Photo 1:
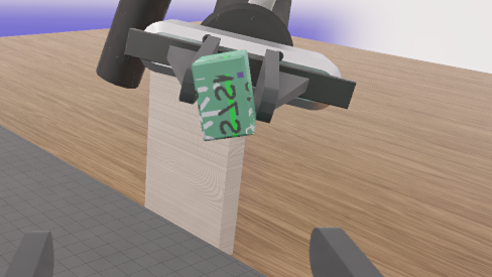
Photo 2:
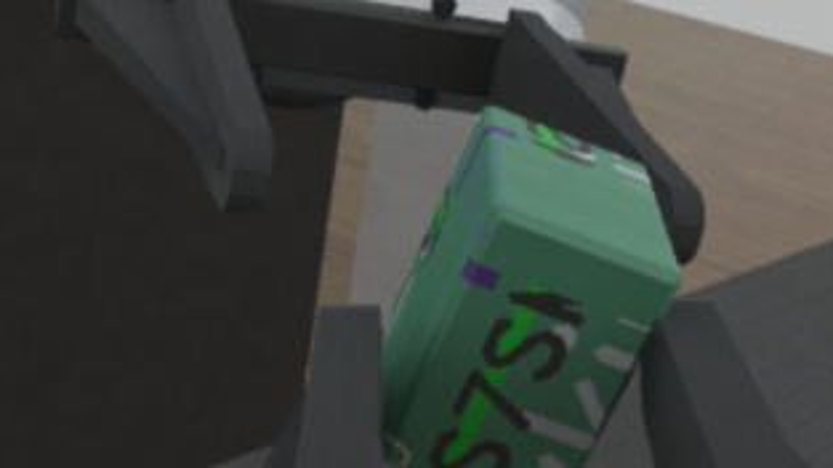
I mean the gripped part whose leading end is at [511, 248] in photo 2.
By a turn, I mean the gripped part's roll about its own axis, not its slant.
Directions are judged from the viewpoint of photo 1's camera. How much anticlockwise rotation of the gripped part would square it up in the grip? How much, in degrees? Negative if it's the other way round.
-23
